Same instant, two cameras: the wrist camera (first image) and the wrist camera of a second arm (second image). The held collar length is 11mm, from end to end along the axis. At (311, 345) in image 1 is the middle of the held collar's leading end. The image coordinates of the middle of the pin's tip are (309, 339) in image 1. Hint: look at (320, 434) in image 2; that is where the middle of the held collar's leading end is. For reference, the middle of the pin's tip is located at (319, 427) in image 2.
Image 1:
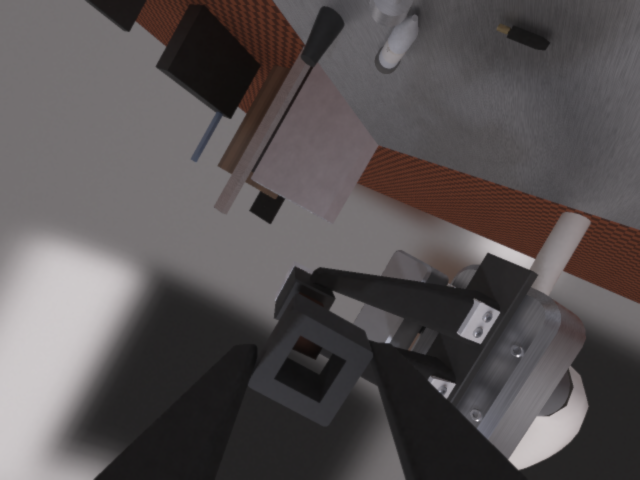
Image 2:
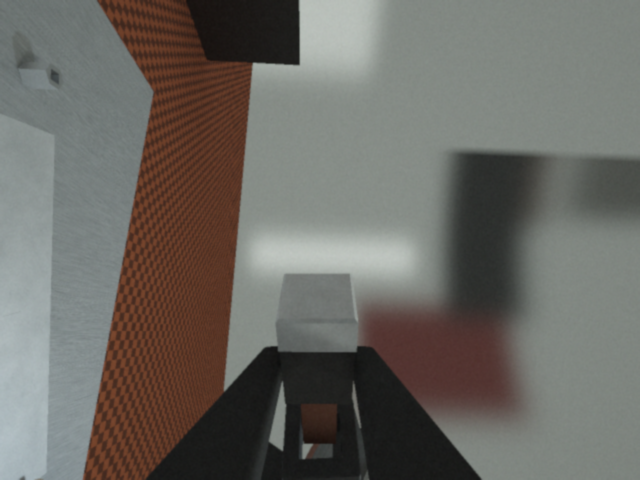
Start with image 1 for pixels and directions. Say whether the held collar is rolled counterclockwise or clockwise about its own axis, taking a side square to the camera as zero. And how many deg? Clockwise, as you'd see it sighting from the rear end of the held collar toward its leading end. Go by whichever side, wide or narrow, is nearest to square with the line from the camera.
clockwise, 28°
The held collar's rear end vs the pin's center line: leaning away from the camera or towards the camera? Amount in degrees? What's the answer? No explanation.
towards, 1°
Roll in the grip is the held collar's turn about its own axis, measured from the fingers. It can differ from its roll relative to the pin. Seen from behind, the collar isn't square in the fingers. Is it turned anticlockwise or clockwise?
clockwise
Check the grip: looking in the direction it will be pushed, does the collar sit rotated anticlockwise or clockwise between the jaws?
It sits rotated clockwise between the jaws.
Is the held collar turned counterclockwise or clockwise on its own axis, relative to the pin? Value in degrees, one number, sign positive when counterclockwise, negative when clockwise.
-2
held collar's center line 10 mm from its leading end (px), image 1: (310, 366)
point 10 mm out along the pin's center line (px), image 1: (311, 359)
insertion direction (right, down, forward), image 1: [-0.09, -0.16, 0.98]
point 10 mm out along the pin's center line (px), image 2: (320, 447)
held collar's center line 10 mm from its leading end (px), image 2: (321, 451)
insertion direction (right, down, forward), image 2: [-0.01, -0.86, -0.50]
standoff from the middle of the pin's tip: 3 mm
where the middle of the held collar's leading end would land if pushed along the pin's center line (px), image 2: (320, 429)
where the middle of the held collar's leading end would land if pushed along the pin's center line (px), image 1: (310, 340)
